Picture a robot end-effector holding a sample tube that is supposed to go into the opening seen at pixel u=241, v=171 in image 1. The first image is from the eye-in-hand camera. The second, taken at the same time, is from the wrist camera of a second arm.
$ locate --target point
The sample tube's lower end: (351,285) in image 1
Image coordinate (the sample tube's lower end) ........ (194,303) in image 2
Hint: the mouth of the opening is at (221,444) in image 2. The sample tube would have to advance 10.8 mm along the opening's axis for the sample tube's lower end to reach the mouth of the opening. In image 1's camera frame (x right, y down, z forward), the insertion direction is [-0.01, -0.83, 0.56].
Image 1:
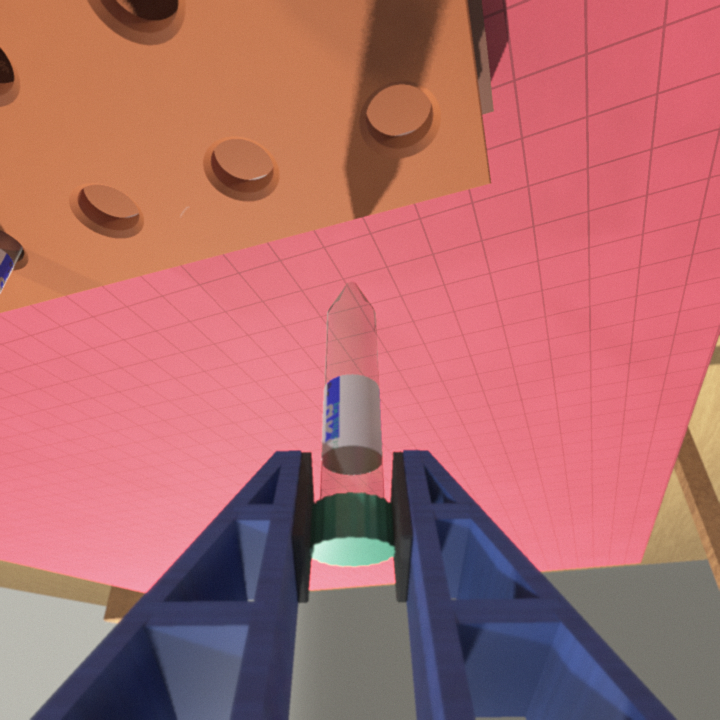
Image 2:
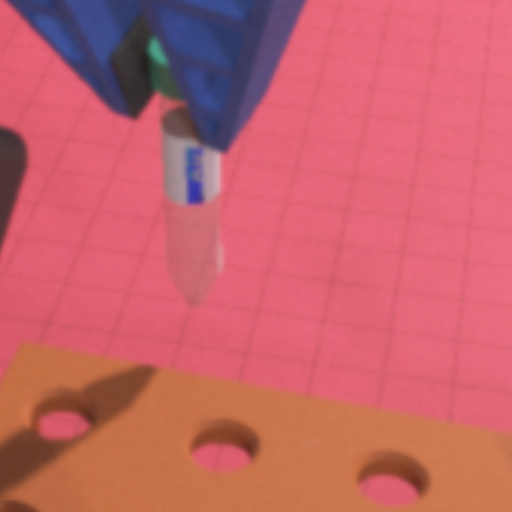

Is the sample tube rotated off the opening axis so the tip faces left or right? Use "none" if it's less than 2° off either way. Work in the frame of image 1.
none
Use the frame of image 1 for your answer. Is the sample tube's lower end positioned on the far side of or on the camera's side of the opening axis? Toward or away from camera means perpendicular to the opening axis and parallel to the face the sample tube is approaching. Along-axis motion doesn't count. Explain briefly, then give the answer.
Image 1: tip at (351,285), opening at (241,171)
Image 2: tip at (194,303), opening at (221,444)
Let g be the gap along the axis, d the offset away from image 1's camera, and s the offset to the right in image 1
s ≈ 29.2 mm
In image 1 it looks 20.7 mm out along the axis: 0.61 g + 0.78 d - 0.15 s = 20.7
In image 2 it looks -8.5 mm across the axis (right is positive): 0.61 d - 0.79 s = -8.5
Solving: g = 10.6 mm, d = 23.9 mm
Final answer: Far side
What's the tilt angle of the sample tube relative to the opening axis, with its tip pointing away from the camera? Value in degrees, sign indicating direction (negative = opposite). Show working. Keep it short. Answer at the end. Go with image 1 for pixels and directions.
Tip at (351,285)
50 mm back along its center line: (352,452)
If it were straight, that would be at (351,462)
The difference has a component of 9.7 px towards the camera
At about 2.0 px/mm, that's 9.7 / 2.0 = 4.8 mm
Its back end leans asin(4.8 / 50) = 6° that way, so its tip points away from the camera
Final answer: +6
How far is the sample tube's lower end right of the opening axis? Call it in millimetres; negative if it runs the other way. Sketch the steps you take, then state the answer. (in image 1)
Tip at (351,285), opening at (241,171)
Gap along the axis ≈ 10.8 mm
Pushed straight in, it lands at (351,257)
Its miss has a component of 115.2 px right
Scale that way ≈ 3.94 px/mm
Offset = 115.2 / 3.94 = 29.2 mm
Final answer: +29.2
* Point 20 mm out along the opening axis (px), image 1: (230,230)
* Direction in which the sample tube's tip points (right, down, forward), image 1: [-0.01, -0.77, 0.63]
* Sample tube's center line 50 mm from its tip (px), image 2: (190,129)
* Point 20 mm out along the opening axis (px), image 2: (226,377)
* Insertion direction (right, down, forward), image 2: [-0.01, 0.73, 0.69]
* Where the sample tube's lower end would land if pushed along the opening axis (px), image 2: (193,338)
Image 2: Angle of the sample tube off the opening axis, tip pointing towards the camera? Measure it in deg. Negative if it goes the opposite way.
-5
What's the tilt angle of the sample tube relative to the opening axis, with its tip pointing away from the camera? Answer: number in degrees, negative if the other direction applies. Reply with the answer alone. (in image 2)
+5
